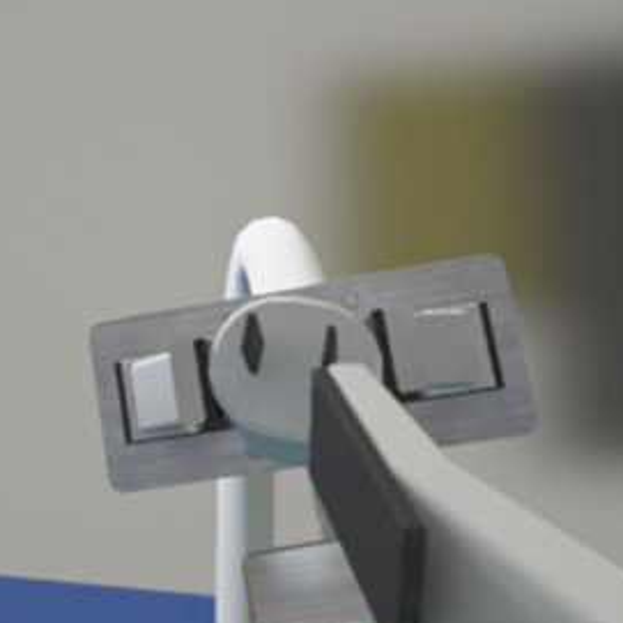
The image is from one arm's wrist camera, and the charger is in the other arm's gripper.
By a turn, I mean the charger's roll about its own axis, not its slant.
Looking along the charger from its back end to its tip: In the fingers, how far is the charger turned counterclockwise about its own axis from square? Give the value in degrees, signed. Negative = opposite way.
19

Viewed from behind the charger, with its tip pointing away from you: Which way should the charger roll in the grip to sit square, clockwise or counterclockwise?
clockwise

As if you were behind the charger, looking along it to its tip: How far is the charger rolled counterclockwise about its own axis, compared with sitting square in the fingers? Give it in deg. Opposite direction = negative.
19
